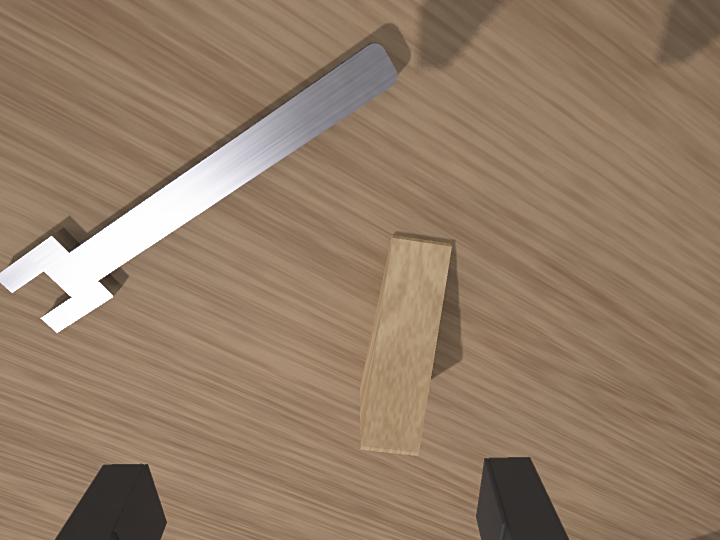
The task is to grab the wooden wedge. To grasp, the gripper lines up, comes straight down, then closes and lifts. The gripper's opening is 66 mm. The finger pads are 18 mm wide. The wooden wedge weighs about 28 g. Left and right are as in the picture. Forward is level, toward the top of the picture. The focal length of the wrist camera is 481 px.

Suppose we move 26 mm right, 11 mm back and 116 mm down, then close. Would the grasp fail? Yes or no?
No

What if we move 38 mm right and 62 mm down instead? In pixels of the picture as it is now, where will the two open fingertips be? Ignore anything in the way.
(347, 323) and (554, 319)

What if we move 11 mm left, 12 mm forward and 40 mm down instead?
(163, 330) and (410, 325)

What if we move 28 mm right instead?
(293, 493) and (614, 488)

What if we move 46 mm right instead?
(381, 493) and (703, 487)
